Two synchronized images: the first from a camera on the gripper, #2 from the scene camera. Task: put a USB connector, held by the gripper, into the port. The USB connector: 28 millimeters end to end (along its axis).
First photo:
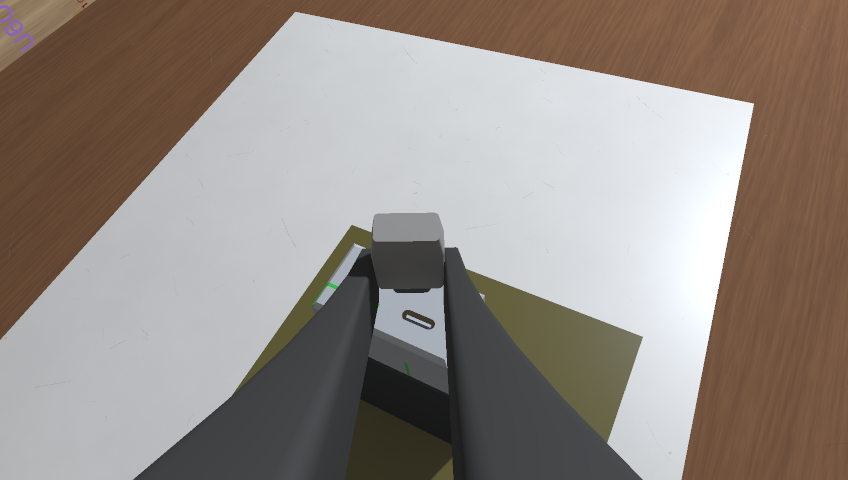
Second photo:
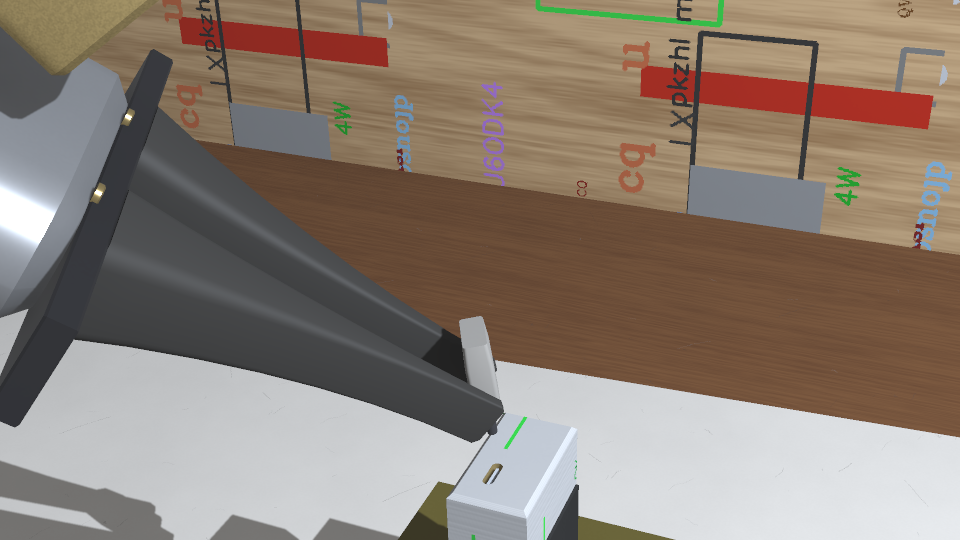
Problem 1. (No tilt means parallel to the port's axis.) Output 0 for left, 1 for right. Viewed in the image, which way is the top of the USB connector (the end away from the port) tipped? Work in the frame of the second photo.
0
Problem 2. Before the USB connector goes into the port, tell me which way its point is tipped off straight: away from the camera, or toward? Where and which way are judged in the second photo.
Away
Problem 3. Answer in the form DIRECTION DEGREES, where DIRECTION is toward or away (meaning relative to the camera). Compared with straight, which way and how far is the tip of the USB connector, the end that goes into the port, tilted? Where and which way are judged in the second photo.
away 5
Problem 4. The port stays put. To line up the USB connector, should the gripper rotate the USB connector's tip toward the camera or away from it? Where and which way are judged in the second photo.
Rotate the tip 5° toward the camera.
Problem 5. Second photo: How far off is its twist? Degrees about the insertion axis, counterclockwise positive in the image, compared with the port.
+27
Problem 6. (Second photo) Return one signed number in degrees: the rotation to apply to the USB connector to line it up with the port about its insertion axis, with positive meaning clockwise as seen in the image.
27
